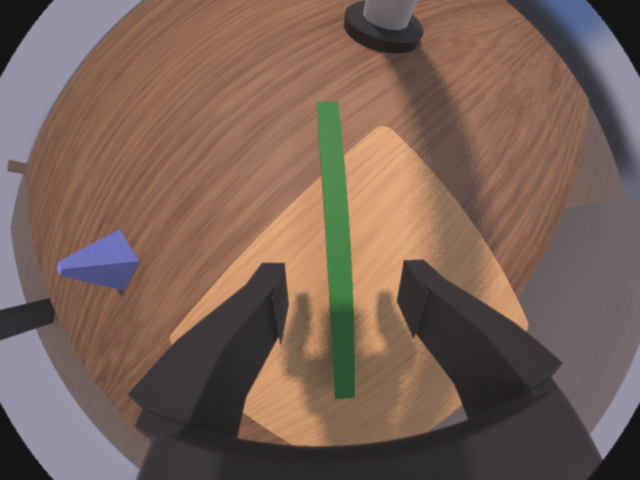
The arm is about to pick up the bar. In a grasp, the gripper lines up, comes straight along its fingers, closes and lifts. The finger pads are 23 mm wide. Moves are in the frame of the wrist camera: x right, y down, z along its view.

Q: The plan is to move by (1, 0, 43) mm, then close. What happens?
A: The fingers miss it, and close on air.
